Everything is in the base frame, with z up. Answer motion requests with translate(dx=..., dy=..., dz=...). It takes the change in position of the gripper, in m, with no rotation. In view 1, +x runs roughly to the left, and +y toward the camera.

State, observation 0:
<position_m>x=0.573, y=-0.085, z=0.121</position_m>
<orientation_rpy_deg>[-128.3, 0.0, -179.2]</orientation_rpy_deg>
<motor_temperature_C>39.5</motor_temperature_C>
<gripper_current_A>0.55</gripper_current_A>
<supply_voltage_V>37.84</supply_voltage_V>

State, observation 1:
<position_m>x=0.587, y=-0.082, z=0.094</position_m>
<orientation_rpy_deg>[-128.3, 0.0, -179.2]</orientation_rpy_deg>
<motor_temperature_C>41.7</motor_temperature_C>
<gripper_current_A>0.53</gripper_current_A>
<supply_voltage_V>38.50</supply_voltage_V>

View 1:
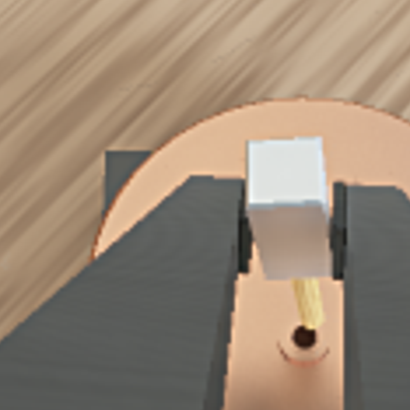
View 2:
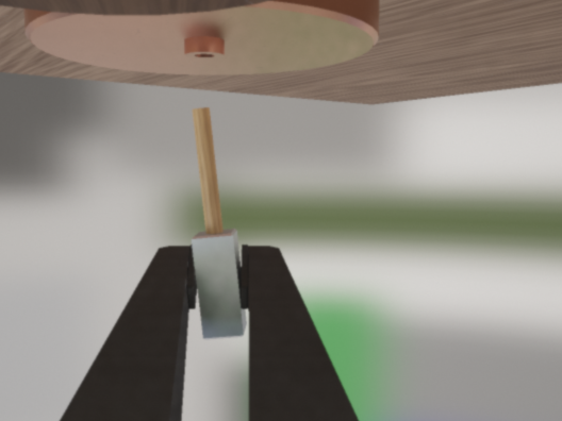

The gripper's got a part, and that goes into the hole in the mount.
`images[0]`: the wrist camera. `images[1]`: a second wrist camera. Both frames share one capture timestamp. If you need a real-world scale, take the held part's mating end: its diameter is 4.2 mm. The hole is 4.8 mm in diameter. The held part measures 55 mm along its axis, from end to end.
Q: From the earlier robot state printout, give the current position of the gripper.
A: x=0.587, y=-0.082, z=0.094
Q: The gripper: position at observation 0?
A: x=0.573, y=-0.085, z=0.121
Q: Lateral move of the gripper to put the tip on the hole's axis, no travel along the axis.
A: translate(dx=0.001, dy=0.000, dz=0.000)
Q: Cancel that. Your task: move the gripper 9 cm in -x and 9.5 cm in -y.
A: translate(dx=-0.090, dy=-0.095, dz=0.000)
